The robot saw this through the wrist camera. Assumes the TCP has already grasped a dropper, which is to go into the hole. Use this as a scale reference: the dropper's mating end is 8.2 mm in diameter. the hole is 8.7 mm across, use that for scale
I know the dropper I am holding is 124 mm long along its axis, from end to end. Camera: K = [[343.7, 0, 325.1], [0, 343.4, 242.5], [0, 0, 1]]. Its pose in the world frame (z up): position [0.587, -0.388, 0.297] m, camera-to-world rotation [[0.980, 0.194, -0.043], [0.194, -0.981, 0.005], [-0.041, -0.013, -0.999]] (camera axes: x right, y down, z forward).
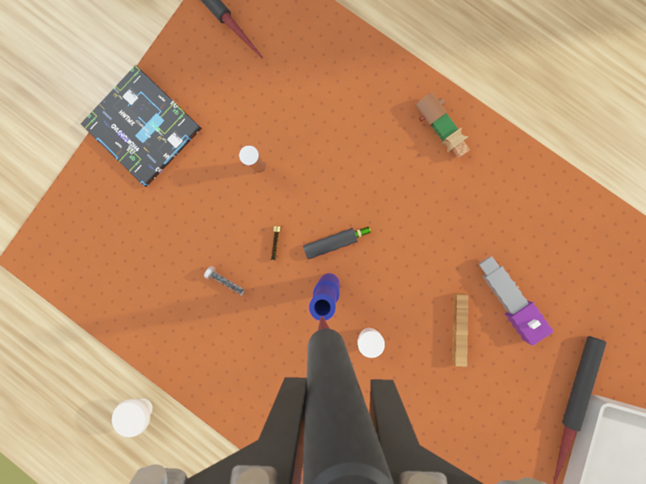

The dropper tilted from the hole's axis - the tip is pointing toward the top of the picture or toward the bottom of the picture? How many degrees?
0 degrees

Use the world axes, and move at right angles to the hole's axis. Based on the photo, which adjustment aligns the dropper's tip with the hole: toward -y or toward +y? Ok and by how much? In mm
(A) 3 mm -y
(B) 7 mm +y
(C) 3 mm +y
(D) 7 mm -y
C

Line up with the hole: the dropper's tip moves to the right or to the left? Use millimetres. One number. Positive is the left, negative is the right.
0

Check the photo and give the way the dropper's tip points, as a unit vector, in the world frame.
[-0.08, -0.01, -1.00]

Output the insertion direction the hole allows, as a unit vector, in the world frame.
[0.00, 0.00, -1.00]

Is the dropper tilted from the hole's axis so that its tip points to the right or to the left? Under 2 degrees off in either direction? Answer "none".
left

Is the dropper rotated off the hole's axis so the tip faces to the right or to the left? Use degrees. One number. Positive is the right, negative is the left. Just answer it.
-5

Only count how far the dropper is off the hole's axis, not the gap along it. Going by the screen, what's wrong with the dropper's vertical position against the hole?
It's low

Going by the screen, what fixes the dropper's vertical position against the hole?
Bring it higher

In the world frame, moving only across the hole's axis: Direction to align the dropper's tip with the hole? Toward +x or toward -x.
-x
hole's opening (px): [322, 307]
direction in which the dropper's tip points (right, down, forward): [-0.04, 0.01, 1.00]

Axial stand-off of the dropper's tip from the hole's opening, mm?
Unclear from nearly end-on: probably 0 to 16 mm. A side view would help.
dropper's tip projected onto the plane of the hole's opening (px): [323, 313]
